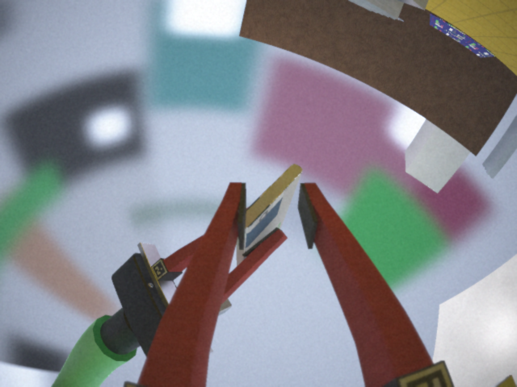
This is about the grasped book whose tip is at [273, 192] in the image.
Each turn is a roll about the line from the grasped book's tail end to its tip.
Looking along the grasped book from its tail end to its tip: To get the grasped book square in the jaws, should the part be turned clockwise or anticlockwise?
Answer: Anticlockwise

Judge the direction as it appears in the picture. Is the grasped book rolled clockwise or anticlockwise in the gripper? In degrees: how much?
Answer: 17 degrees anticlockwise
